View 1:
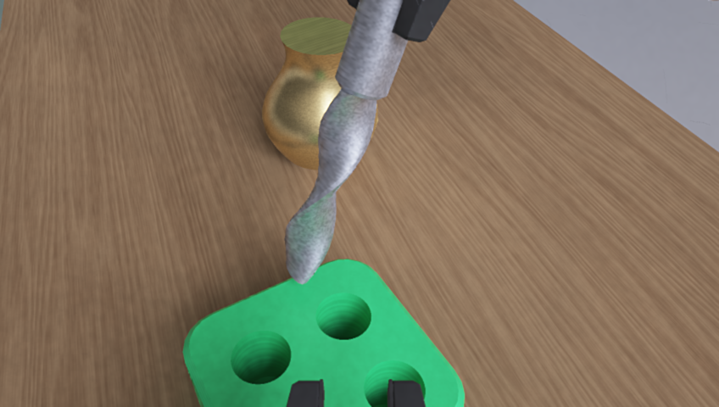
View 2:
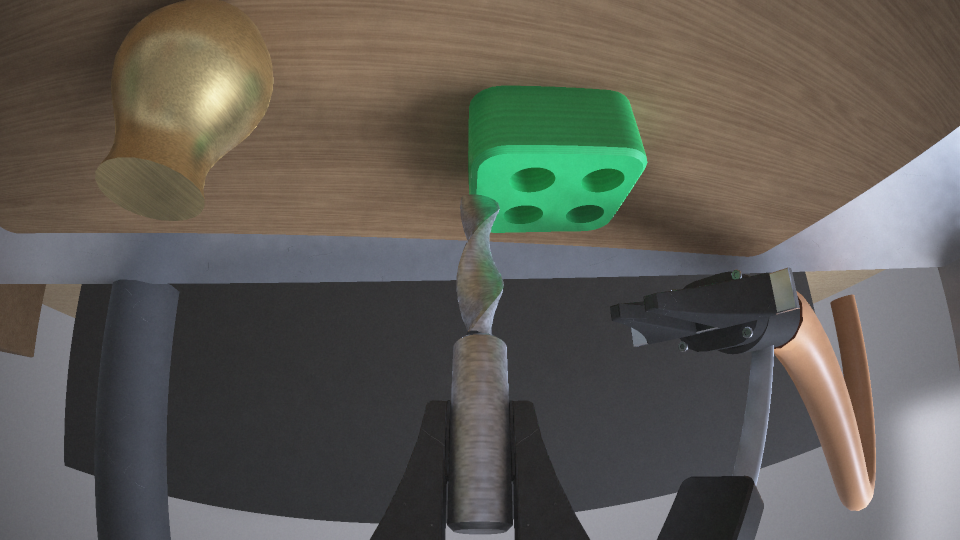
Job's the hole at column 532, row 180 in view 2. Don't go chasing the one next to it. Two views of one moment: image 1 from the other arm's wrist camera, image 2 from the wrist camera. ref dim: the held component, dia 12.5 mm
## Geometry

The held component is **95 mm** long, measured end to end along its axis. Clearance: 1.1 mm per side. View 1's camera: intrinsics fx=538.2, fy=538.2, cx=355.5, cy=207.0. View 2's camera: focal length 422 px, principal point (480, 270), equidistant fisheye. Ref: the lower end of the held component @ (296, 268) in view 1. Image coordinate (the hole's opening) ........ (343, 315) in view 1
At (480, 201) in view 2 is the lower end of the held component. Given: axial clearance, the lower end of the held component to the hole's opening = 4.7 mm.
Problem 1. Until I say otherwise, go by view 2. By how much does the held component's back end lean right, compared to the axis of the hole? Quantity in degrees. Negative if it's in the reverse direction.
0

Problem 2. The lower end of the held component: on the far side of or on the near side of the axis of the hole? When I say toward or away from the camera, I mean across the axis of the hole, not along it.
Far side

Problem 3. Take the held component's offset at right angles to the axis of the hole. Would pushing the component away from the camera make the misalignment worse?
Yes

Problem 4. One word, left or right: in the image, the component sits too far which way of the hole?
left

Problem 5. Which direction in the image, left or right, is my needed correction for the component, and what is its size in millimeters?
Right, 17.1 mm

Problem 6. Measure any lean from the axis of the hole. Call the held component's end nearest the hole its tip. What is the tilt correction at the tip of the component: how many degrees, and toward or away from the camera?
22° toward the camera

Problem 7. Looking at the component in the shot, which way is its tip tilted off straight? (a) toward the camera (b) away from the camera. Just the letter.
b

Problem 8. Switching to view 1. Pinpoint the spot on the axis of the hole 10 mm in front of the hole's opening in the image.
(344, 292)

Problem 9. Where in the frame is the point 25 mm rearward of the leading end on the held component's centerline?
(323, 192)

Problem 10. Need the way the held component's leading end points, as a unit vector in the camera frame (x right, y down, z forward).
[-0.32, 0.82, 0.47]

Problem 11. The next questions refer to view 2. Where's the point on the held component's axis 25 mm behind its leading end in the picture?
(480, 258)

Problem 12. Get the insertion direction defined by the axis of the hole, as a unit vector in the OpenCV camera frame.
[-0.05, -0.94, 0.35]

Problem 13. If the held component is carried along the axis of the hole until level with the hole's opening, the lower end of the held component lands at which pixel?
(479, 189)

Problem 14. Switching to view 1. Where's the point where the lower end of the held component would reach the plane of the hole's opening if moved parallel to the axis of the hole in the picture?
(297, 279)

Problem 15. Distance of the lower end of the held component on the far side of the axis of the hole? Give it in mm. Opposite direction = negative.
12.2

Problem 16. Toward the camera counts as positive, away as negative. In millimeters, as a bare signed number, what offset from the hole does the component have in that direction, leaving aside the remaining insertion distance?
-12.2
